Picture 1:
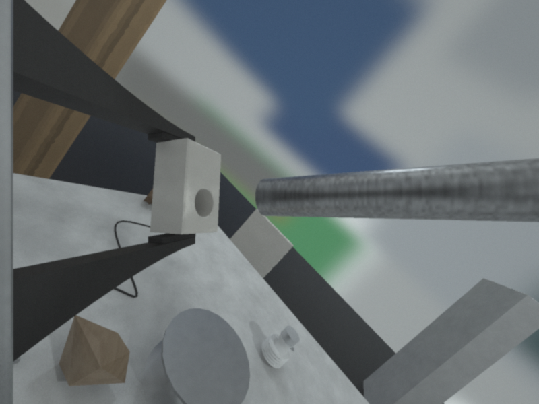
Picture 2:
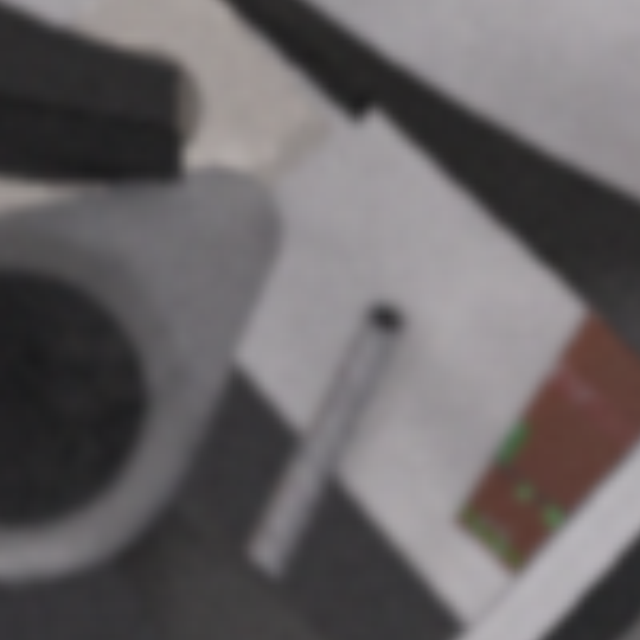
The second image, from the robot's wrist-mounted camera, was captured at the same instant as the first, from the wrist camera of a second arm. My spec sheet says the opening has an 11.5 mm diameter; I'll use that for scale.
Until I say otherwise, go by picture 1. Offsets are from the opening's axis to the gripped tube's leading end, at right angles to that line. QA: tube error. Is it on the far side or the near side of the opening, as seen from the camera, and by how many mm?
Near side, 17.7 mm
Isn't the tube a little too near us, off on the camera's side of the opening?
Yes
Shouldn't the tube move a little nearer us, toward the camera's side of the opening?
No
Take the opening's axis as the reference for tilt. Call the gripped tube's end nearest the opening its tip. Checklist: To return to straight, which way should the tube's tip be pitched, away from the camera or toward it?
The tip should be pitched 7.8° toward the camera.
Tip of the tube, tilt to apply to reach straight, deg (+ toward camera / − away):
7.8°
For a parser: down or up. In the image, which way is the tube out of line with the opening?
up
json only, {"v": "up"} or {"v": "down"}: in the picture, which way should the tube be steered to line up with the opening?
{"v": "down"}
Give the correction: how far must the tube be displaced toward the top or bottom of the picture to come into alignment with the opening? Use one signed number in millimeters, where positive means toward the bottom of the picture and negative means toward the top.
+1.6 mm
